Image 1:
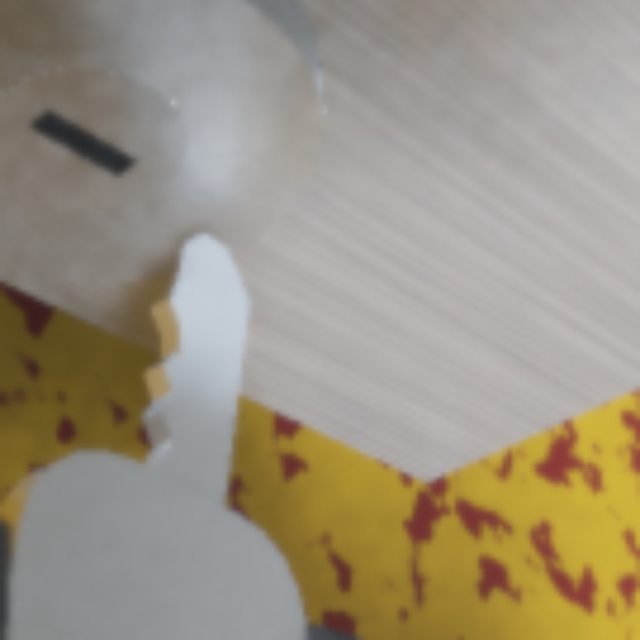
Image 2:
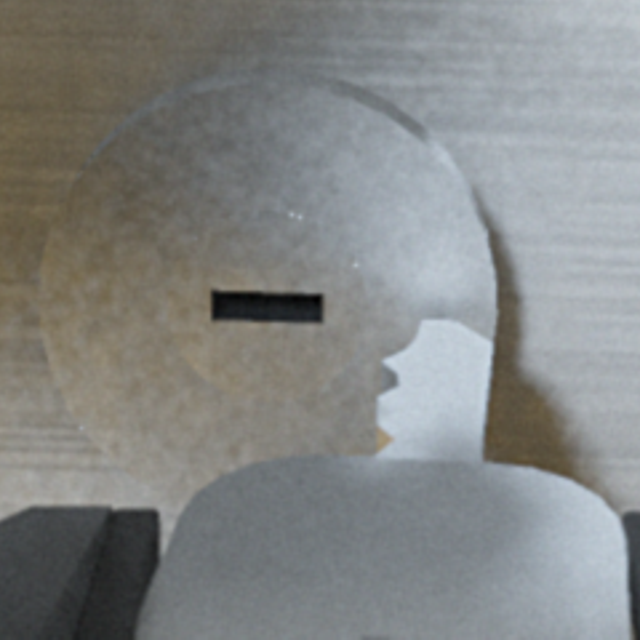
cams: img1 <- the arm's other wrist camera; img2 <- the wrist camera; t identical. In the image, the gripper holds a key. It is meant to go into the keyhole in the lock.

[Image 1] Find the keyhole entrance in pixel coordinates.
[84, 143]
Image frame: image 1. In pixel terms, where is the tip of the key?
[206, 245]
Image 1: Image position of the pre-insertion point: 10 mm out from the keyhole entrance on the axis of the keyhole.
[82, 277]
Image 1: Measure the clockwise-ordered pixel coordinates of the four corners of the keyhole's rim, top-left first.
[26, 125], [47, 107], [139, 160], [118, 177]
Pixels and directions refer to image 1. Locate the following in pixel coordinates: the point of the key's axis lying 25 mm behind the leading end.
[159, 582]
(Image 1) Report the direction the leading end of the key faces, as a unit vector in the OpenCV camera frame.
[0.12, -0.92, 0.36]
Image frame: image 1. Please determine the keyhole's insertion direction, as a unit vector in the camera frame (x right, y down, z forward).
[-0.02, -0.93, 0.37]
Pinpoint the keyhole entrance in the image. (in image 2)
[267, 306]
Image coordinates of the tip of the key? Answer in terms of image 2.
[439, 333]
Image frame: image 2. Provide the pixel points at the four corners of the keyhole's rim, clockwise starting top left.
[211, 289], [324, 293], [323, 324], [210, 320]
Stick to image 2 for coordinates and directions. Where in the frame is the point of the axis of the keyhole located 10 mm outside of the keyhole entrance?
[256, 362]
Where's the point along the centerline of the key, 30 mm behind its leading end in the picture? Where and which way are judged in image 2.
[391, 598]
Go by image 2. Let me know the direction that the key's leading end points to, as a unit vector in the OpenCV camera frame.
[0.11, -0.26, 0.96]
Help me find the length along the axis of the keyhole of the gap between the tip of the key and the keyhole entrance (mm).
1.9 mm
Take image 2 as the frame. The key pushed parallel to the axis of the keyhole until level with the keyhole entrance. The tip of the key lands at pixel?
[438, 323]
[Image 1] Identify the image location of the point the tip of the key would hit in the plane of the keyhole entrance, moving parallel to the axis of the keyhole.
[205, 223]
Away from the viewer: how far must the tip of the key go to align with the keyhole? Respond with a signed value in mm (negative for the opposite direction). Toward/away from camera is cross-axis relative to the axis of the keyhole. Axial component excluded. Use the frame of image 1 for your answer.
-8.2
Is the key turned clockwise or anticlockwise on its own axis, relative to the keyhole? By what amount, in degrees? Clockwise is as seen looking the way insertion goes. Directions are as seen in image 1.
anticlockwise, 1.6 deg
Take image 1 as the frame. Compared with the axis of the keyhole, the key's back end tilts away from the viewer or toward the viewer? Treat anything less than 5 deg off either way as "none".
none
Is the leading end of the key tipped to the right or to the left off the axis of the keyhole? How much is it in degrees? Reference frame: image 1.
right, 7.9 deg
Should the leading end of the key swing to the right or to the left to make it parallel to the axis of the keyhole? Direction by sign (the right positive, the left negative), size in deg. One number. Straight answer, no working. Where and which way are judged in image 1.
-7.9
